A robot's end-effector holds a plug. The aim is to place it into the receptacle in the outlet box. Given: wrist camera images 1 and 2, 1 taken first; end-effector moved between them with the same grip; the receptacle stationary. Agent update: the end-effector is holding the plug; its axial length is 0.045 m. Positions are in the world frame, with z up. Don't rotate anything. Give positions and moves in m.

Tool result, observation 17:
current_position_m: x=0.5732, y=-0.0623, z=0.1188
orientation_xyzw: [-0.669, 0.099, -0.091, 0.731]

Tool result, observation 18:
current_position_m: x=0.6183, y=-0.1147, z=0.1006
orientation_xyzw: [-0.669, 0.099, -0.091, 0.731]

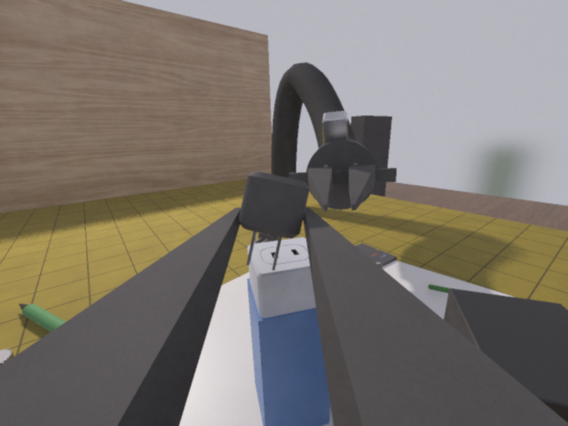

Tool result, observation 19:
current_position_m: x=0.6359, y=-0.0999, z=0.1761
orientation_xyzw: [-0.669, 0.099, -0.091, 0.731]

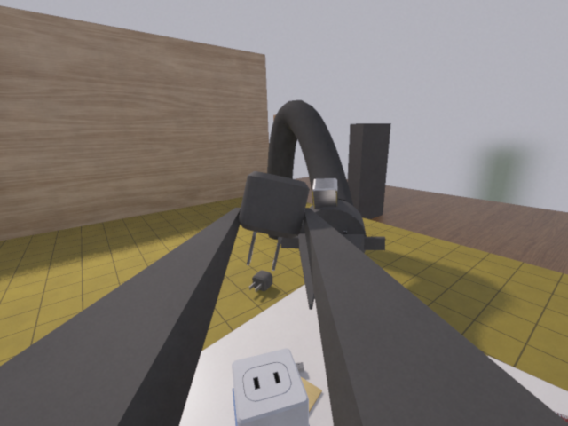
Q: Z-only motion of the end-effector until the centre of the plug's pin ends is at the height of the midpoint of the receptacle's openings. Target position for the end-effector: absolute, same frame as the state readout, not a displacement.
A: x=0.6359, y=-0.0999, z=0.0954
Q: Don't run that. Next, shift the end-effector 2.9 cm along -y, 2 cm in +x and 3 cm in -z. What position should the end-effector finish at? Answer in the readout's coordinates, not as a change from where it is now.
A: x=0.6559, y=-0.1289, z=0.1461
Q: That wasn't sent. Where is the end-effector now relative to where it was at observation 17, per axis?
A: x=0.0627, y=-0.0376, z=0.0573
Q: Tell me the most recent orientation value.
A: [-0.669, 0.099, -0.091, 0.731]
